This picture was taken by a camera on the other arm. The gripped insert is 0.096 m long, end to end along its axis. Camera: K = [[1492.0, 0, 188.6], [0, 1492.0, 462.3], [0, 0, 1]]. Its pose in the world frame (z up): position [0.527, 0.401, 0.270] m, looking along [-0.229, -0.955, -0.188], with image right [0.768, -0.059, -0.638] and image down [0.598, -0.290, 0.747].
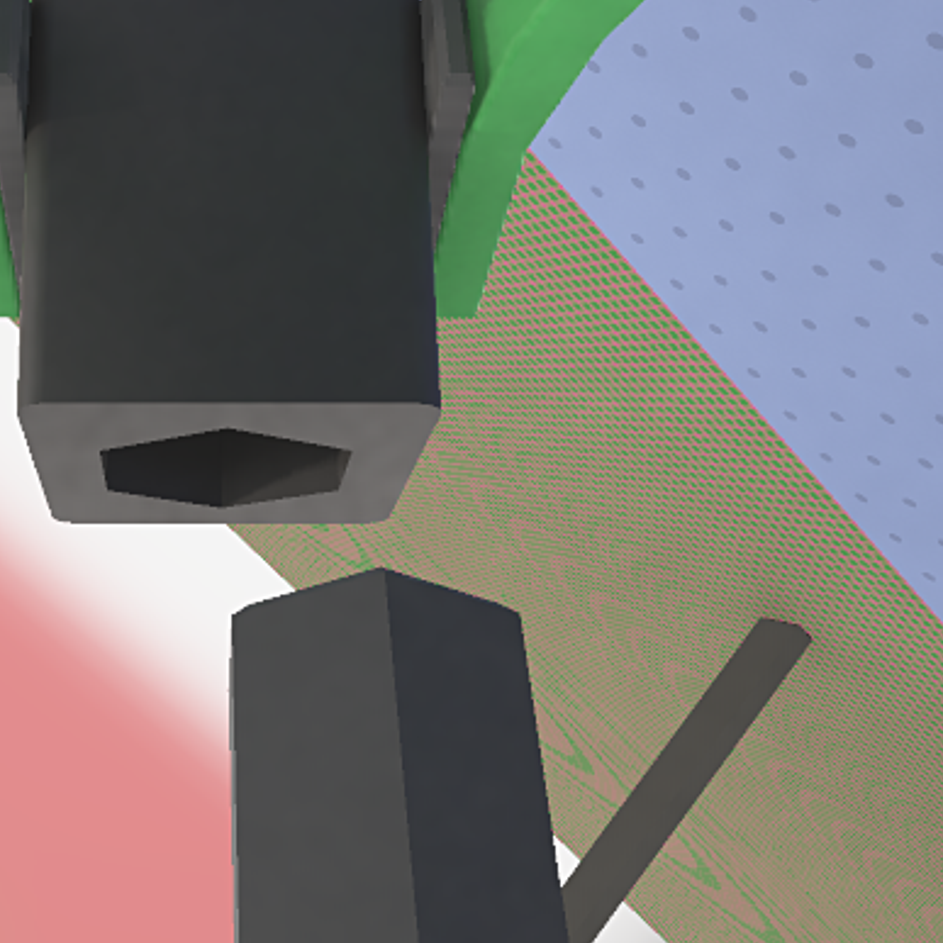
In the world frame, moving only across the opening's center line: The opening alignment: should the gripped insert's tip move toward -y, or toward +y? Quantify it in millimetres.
17.2 mm -y
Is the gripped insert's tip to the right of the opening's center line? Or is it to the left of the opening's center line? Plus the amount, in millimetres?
6.8 mm right
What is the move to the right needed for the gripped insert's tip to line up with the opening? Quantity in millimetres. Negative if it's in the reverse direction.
-6.8
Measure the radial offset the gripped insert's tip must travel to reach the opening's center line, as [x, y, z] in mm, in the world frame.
[-5.2, -17.2, 4.3]
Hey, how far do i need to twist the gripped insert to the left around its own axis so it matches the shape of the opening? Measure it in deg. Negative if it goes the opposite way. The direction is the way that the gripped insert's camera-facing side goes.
-0.2
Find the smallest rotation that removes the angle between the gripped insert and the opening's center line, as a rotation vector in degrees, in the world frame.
[14, -1, -11]
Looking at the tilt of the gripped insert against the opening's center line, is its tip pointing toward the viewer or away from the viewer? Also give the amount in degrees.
17.8° away
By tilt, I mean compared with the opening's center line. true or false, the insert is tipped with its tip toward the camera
false
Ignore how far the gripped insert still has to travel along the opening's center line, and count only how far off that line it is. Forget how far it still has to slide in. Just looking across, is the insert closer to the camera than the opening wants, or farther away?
closer
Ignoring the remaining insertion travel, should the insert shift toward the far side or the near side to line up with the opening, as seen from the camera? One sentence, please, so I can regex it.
It should shift toward the far side.
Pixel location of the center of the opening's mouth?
[224, 471]
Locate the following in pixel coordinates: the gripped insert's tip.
[366, 637]
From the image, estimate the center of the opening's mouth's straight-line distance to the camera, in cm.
8.5 cm
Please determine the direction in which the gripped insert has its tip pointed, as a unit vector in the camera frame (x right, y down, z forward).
[0.00, -0.82, 0.57]
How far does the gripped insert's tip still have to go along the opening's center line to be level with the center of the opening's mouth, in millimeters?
12.7 mm
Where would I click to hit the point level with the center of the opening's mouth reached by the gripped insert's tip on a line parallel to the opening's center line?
[357, 361]
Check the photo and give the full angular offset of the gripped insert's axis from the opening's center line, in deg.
17.9
